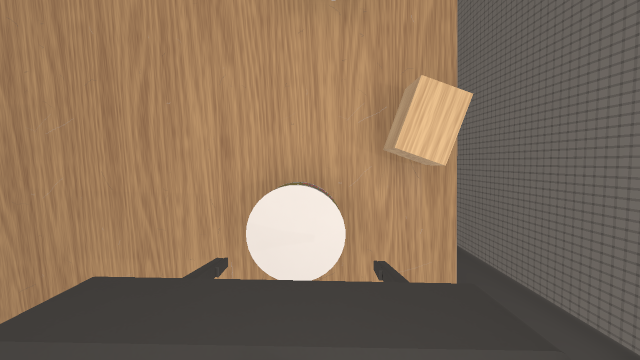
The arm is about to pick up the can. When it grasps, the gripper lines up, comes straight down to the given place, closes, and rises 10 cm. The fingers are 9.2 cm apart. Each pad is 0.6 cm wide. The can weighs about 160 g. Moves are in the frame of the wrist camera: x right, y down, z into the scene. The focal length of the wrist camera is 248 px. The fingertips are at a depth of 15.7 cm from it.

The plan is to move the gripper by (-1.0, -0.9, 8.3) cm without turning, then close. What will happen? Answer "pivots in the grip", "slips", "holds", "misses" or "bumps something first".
holds

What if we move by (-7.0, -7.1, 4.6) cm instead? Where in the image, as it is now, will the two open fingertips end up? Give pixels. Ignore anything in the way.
(163, 156) and (275, 159)

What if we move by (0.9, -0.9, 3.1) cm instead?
(255, 236) and (376, 238)

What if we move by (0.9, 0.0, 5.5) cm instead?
(262, 240) and (369, 242)
